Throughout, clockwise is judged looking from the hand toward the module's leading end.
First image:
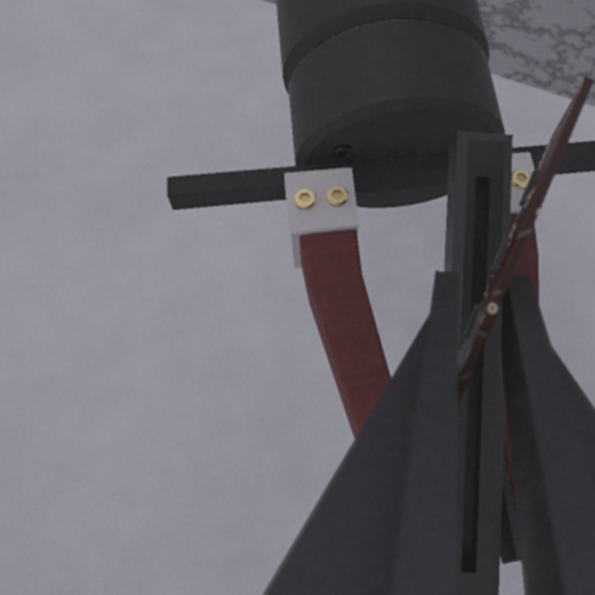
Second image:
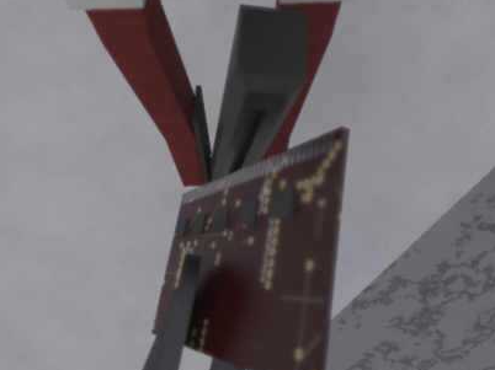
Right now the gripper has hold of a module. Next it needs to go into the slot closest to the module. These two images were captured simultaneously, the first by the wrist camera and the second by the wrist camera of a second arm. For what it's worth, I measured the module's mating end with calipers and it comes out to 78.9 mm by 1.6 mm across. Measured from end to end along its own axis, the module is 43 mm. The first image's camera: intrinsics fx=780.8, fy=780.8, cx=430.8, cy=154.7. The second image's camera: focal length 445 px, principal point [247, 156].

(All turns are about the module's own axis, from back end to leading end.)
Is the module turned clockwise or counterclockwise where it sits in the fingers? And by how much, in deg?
clockwise, 21°
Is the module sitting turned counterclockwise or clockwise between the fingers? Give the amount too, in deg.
clockwise, 21°
